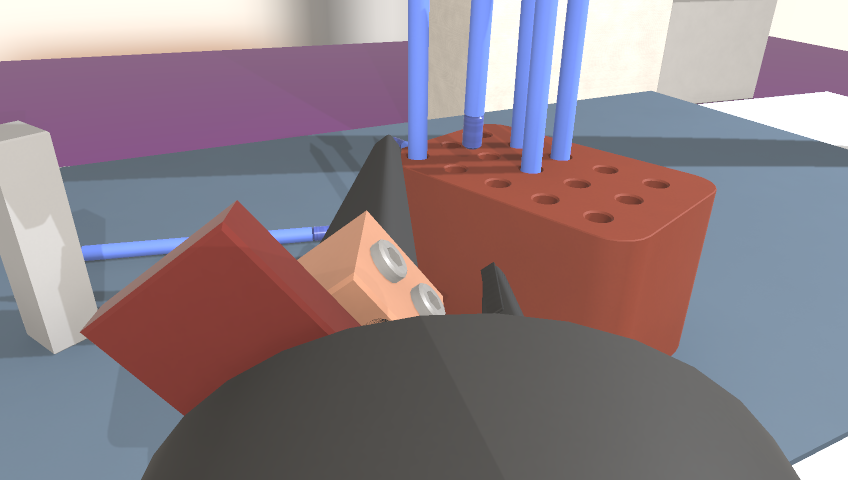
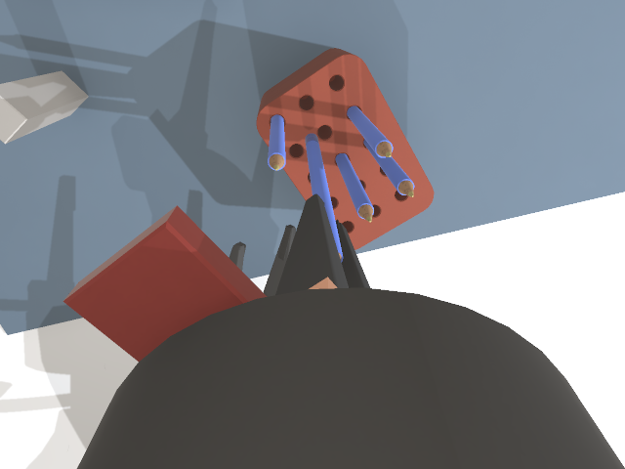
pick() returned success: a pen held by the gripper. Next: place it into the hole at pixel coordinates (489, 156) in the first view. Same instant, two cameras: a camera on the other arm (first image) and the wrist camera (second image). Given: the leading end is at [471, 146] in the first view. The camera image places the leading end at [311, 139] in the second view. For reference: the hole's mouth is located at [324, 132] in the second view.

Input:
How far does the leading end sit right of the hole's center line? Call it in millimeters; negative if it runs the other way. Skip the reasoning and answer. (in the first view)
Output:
-7

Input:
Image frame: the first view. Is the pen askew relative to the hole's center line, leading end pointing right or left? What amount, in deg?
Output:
1.4° left

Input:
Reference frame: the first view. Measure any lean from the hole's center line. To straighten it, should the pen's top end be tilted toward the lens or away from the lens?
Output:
Away from the lens, 5.4 degrees.

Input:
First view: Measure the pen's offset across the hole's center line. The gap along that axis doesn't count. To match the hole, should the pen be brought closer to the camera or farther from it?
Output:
Farther

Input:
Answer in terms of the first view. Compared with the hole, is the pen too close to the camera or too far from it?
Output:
Too close
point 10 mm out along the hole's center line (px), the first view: [490, 130]
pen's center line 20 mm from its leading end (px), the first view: [475, 94]
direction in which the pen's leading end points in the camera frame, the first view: [-0.03, 0.84, 0.54]
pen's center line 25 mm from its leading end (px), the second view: [314, 155]
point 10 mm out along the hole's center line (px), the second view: [326, 136]
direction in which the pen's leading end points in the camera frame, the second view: [-0.06, -0.51, 0.86]
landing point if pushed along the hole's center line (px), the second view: [310, 136]
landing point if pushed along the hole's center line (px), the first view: [471, 159]
